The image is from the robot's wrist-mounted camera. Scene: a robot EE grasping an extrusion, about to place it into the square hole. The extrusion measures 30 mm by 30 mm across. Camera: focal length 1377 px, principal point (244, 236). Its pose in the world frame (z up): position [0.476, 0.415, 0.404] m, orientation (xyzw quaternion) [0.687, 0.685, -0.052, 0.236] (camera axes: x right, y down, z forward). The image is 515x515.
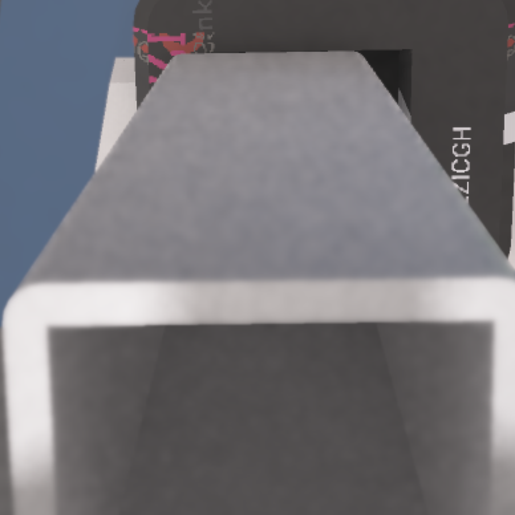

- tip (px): (268, 150)
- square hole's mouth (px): (309, 150)
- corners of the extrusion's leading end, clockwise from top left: (167, 54), (366, 50), (366, 244), (173, 247)
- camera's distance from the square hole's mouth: 21.5 cm
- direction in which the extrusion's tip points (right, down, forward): [0.02, -0.23, 0.97]
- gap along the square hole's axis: 3.4 mm
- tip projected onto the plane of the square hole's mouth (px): (268, 145)
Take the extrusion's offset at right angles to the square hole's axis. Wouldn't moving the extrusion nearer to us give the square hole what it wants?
No
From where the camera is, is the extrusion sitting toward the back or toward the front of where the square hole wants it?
front
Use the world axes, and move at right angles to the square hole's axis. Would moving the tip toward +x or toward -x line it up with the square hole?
+x
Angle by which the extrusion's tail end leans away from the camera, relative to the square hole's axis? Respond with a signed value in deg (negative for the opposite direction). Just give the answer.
-6.0
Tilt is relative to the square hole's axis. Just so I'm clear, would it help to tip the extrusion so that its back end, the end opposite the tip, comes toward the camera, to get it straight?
No
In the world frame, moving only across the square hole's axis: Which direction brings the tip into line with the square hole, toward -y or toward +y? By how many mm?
+y, 5.8 mm
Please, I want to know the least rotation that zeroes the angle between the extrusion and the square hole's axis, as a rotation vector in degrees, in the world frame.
[0, 6, -2]
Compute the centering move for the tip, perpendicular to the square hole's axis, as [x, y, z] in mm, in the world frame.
[1.2, 5.8, -2.5]
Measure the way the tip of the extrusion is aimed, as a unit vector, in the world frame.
[0.03, -0.38, -0.92]
